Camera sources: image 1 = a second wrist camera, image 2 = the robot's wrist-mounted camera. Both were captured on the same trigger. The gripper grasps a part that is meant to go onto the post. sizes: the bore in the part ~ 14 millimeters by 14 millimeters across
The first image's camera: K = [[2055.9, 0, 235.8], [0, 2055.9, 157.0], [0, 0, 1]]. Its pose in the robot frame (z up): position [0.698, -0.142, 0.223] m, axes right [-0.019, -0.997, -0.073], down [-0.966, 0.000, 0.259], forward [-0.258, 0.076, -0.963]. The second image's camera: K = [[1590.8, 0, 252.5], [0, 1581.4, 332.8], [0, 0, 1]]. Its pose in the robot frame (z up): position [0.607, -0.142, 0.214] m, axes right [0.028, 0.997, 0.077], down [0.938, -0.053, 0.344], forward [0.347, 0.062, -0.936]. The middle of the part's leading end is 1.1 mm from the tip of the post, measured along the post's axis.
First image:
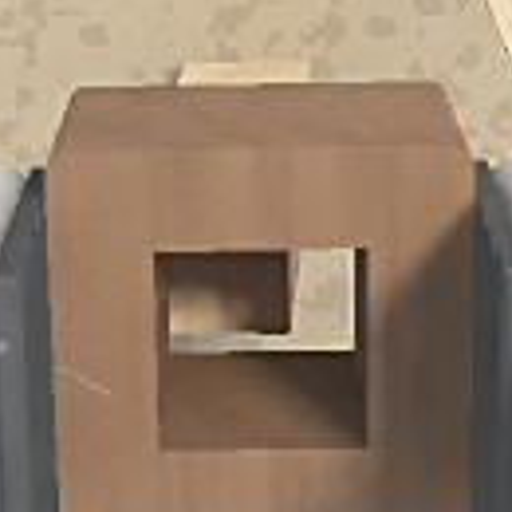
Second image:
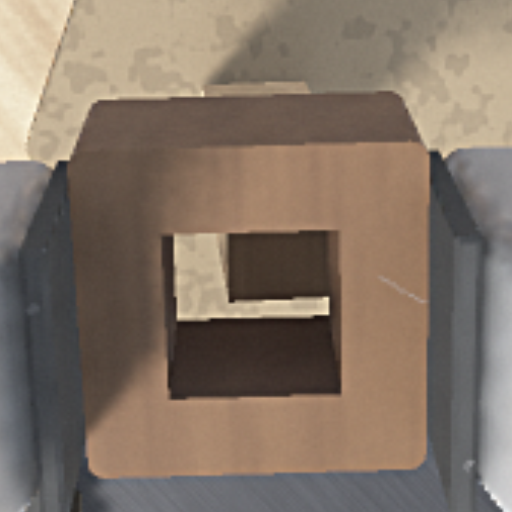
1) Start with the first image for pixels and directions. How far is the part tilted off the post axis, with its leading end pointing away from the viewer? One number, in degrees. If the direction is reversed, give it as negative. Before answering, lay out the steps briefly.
If it were straight, the part would be seen about 18° from end-on
It's seen about 18° from end-on
Its back end leans 18 - 18 = 0°
Final answer: 0

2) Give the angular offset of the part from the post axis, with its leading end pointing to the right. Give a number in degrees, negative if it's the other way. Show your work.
Leading end at (260, 263)
10 mm back along its center line: (261, 306)
If it were straight, that would be at (251, 306)
The difference has a component of 9.1 px to the right
At about 14.17 px/mm, that's 9.1 / 14.17 = 0.6 mm
Its back end leans asin(0.6 / 10) = 3° that way, so its leading end points to the left
Final answer: -3
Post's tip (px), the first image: (211, 260)
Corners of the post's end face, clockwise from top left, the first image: (131, 185), (288, 185), (290, 333), (136, 332)
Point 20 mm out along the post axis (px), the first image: (186, 352)
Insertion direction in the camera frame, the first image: [0.07, -0.26, 0.96]
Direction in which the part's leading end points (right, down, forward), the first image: [0.01, -0.26, 0.97]
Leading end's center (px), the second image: (250, 245)
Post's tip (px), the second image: (291, 238)
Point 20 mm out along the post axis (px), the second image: (316, 310)
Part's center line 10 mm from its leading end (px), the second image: (251, 280)
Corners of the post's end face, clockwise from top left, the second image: (224, 179), (354, 173), (355, 295), (229, 302)
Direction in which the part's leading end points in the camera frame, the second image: [-0.01, -0.35, 0.94]
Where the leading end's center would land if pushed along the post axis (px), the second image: (249, 241)
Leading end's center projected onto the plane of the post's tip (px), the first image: (261, 258)
